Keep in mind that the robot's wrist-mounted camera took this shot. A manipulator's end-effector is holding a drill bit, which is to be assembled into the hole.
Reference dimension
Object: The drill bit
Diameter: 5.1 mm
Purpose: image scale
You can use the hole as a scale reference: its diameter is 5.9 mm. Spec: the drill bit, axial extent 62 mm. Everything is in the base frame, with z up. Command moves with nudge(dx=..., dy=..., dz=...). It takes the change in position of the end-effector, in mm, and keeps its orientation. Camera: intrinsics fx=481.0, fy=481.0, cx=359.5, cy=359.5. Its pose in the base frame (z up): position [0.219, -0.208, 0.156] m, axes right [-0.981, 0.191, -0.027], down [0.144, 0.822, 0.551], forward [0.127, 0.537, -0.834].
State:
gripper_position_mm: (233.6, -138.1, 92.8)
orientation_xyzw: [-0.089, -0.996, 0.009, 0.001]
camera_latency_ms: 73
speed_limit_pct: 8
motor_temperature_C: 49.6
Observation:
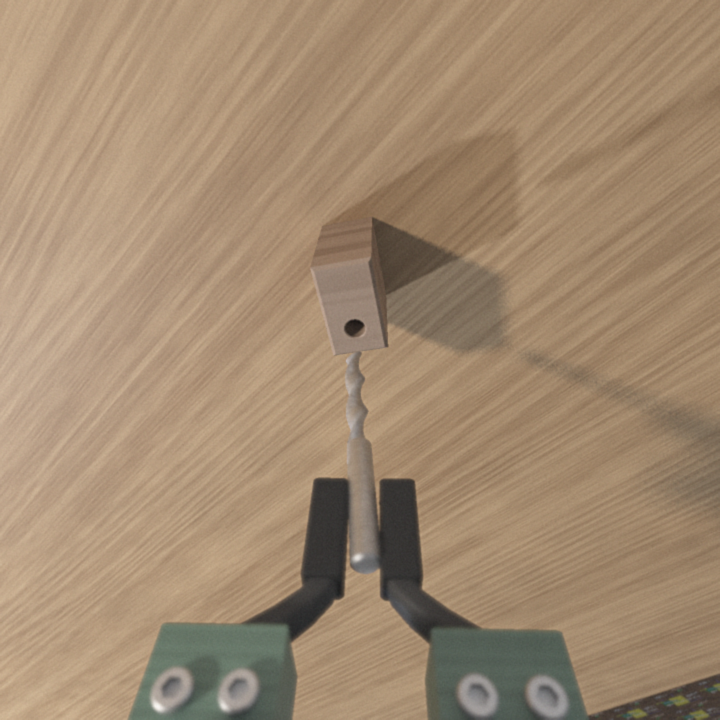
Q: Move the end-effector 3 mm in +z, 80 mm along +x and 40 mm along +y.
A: nudge(dx=80.0, dy=40.0, dz=3.0)
